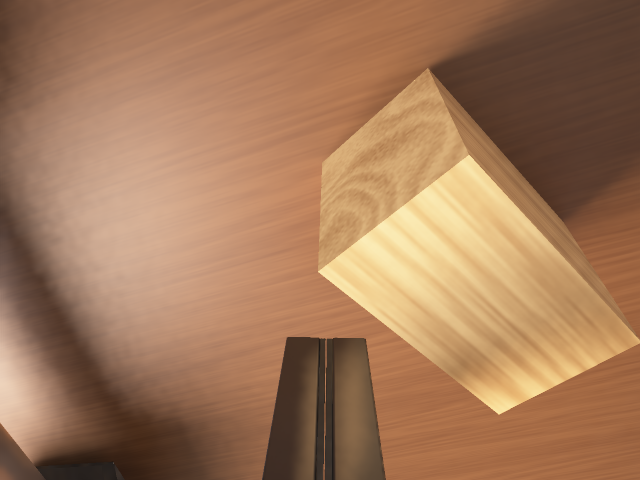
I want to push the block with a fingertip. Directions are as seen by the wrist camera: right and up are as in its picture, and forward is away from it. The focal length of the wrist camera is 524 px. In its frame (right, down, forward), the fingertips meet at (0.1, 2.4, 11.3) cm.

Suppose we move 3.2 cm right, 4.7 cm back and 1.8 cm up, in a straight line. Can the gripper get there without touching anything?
No.
